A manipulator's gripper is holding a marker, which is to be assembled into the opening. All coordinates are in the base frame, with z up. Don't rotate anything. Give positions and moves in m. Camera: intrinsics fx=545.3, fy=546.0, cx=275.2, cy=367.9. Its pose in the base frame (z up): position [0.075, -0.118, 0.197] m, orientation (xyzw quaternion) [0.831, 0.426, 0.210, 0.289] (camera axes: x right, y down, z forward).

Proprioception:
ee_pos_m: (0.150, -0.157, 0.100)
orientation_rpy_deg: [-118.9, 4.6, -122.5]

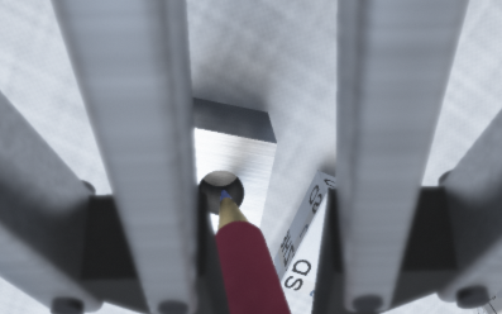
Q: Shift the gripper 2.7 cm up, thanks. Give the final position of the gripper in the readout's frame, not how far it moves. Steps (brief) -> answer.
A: Now at (0.150, -0.157, 0.100)
Move by (0.000, 0.000, 0.027)
x: 0.150 + 0.000 = 0.150
y: -0.157 + 0.000 = -0.157
z: 0.100 + 0.027 = 0.127
=> (0.150, -0.157, 0.127)
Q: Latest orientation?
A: [-118.9, 4.6, -122.5]
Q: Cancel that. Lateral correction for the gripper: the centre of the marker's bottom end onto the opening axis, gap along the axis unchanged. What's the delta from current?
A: (0.000, -0.001, 0.000)
